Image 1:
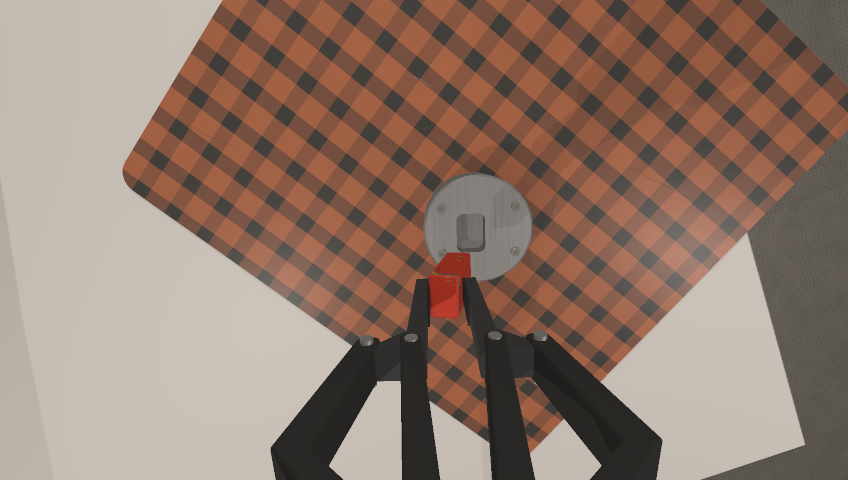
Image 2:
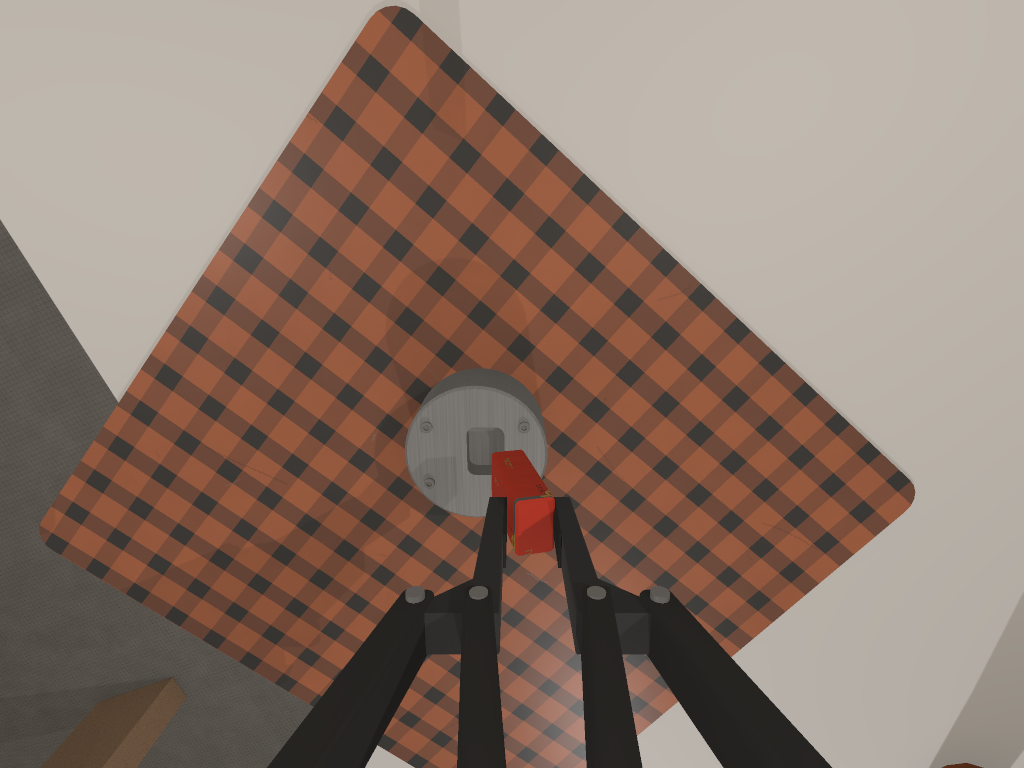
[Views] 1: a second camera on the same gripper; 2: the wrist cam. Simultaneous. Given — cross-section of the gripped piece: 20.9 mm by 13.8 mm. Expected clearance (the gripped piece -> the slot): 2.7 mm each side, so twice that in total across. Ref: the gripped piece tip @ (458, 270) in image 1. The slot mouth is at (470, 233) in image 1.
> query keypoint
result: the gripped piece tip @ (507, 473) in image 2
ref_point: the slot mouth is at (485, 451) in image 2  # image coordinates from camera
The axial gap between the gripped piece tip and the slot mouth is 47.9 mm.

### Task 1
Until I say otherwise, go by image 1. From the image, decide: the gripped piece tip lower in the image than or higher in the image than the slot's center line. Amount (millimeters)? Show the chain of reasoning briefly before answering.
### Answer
Tip at (458, 270), slot at (470, 233)
Gap along the axis ≈ 47.9 mm
Pushed straight in, it lands at (453, 250)
Its miss has a component of 17.0 px toward the bottom of the picture
Scale that way ≈ 1.45 px/mm
Offset = 17.0 / 1.45 = 11.7 mm
Answer: 11.7 mm lower
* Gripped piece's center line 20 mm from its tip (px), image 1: (452, 281)
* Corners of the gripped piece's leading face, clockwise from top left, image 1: (447, 253), (469, 254), (469, 287), (448, 286)
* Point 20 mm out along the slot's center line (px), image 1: (474, 239)
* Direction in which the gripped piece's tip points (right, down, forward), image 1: [0.25, -0.22, 0.94]
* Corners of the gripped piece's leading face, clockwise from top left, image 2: (492, 453), (521, 450), (521, 492), (493, 496)
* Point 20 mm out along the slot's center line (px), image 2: (483, 468)
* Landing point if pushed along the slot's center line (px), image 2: (508, 430)
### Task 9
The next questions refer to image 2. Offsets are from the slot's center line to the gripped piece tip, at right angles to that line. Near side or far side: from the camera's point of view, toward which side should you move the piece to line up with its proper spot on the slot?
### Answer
Far side
